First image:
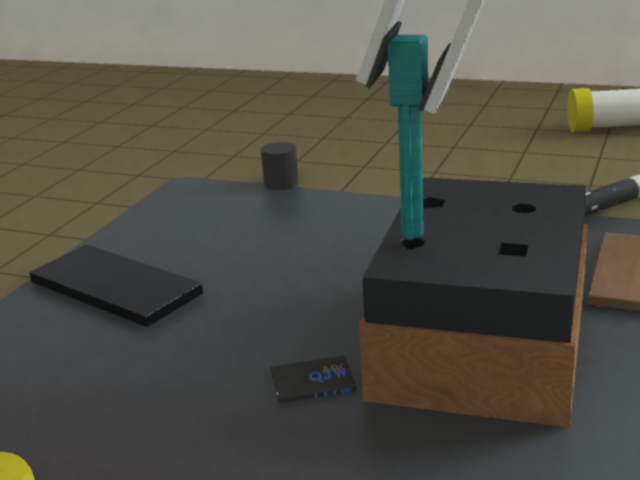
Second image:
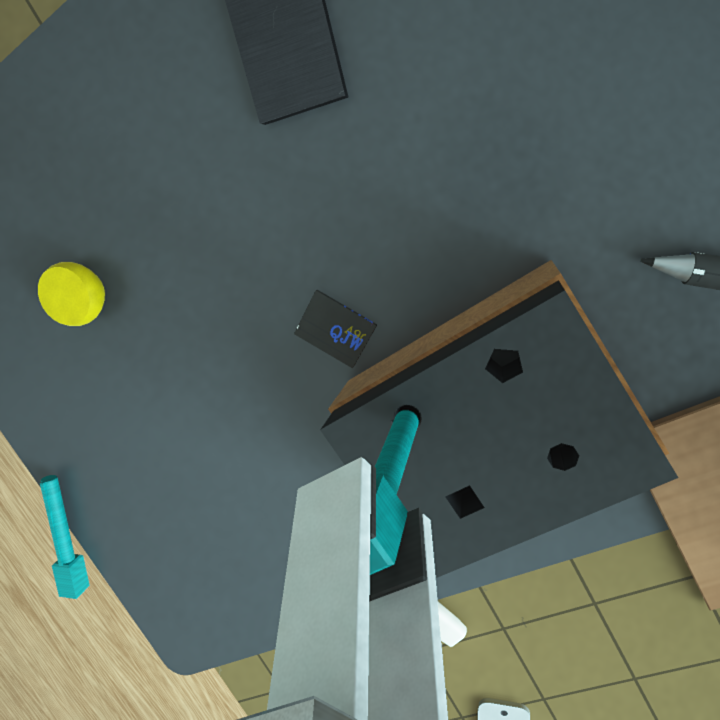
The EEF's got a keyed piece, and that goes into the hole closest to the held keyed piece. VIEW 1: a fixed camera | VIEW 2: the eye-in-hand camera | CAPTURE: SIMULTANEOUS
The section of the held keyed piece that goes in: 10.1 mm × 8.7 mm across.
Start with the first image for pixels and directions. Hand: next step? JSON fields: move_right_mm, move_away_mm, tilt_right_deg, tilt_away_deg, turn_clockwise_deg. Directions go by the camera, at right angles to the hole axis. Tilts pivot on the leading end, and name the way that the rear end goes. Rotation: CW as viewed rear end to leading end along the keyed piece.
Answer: {"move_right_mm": 0.0, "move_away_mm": -0.1, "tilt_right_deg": 0, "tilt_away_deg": 0, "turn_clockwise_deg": 0}
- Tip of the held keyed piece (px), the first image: (412, 233)
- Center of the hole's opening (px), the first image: (412, 242)
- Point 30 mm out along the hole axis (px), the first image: (410, 171)
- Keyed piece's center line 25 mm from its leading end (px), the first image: (411, 175)
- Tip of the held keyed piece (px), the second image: (406, 421)
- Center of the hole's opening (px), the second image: (407, 417)
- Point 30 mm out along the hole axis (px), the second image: (394, 454)
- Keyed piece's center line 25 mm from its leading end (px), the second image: (395, 452)
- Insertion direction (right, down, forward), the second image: [0.22, -0.30, 0.93]
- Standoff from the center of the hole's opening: 3.6 mm
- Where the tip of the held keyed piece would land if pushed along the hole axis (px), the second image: (408, 417)
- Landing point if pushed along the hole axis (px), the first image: (412, 242)
